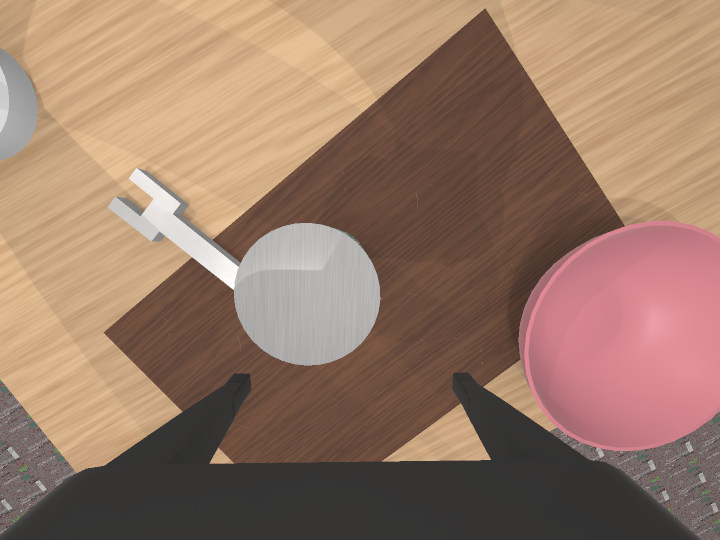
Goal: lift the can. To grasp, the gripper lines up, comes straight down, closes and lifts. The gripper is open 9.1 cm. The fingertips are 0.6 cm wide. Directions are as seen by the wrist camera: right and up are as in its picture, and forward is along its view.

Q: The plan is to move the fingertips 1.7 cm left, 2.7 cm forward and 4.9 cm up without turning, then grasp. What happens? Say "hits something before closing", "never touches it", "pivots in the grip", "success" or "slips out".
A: success

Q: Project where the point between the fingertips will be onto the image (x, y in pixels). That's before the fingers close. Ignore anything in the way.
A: (324, 272)

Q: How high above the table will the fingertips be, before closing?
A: 8.3 cm

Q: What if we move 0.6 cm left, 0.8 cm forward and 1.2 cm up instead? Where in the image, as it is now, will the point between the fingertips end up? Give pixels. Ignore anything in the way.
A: (340, 350)

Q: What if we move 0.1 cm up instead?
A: (352, 380)
